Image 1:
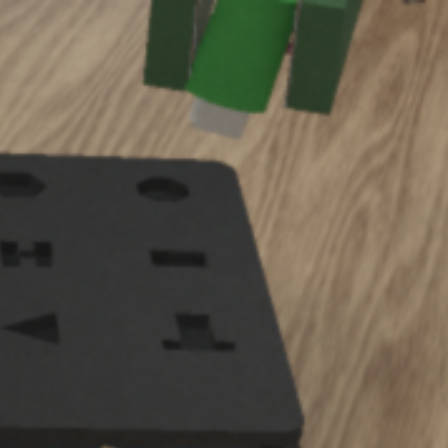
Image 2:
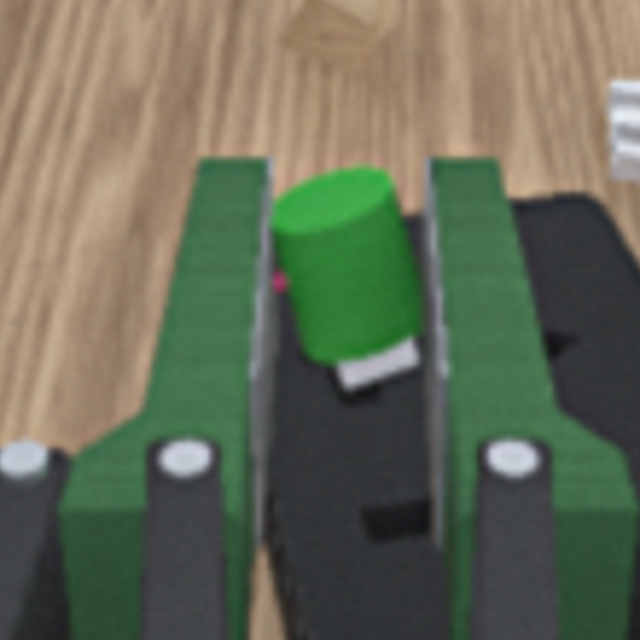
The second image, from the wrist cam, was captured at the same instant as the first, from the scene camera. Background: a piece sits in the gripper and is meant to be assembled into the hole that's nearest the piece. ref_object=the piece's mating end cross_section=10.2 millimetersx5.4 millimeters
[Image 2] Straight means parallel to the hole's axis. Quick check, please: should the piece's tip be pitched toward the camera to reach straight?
Yes
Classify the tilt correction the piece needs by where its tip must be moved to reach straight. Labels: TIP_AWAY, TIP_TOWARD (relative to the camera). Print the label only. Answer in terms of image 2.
TIP_TOWARD
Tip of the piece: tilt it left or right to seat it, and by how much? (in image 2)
Left by 12.4°
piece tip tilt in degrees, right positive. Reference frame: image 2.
12.4
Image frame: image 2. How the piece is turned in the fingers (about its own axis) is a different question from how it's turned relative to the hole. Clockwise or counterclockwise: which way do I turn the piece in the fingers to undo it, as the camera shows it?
clockwise
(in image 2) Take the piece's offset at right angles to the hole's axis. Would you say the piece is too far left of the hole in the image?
Yes
